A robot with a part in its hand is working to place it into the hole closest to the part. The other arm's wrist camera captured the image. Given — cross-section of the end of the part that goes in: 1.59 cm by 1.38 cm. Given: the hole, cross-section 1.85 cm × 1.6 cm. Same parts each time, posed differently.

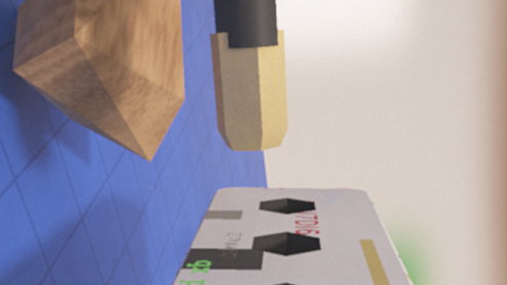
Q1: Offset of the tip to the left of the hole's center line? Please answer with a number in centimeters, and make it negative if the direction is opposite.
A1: 0.76
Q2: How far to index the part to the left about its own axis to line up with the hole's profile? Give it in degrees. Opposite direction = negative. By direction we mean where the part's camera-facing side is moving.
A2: 19
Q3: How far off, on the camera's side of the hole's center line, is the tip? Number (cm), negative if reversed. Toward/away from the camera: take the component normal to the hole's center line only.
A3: 0.07
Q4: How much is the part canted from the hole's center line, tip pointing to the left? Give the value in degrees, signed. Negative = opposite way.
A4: -3
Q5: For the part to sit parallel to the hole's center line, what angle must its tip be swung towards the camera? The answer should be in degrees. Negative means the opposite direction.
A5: 0
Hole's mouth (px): (286, 243)
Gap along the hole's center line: 2.27 cm

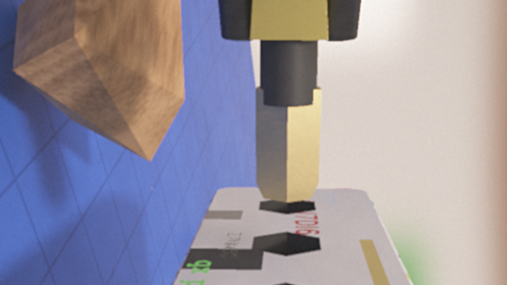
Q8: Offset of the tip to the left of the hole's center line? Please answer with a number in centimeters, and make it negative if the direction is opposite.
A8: 0.00
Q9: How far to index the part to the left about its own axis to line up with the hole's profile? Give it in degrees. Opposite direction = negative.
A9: 0
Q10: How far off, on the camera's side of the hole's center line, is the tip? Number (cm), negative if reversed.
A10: 0.00
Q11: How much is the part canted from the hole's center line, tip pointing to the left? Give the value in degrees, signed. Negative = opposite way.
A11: 0
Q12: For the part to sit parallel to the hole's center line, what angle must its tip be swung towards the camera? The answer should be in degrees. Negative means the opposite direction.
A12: 0
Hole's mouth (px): (286, 243)
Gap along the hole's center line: 1.15 cm
